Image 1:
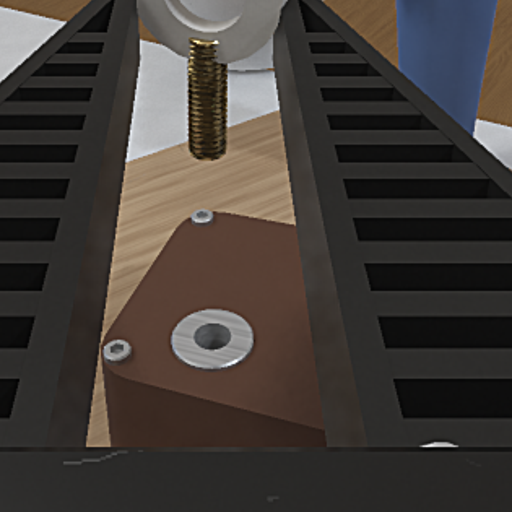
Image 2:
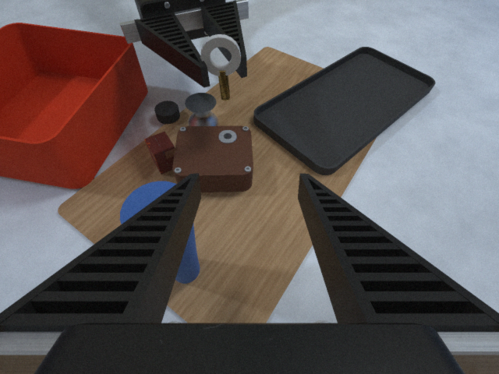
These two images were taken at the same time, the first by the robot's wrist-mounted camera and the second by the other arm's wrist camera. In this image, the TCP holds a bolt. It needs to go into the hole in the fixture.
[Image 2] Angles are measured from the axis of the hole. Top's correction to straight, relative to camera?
3° toward the camera.
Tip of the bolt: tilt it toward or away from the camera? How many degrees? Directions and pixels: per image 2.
Away, 3°
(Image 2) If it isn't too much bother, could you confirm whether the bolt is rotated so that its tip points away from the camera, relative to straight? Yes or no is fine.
No
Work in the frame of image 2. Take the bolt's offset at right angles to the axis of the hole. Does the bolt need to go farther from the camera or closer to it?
Farther from the camera, by 1.3 mm.
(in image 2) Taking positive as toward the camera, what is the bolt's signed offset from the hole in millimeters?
+1.3 mm
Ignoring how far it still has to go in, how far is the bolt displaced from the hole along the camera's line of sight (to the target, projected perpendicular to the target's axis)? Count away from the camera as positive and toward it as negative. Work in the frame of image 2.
-1.3 mm
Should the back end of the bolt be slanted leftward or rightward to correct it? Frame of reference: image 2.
It should be slanted rightward.
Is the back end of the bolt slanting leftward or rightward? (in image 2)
It slants leftward.
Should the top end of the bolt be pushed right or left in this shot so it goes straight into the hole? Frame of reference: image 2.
Right.
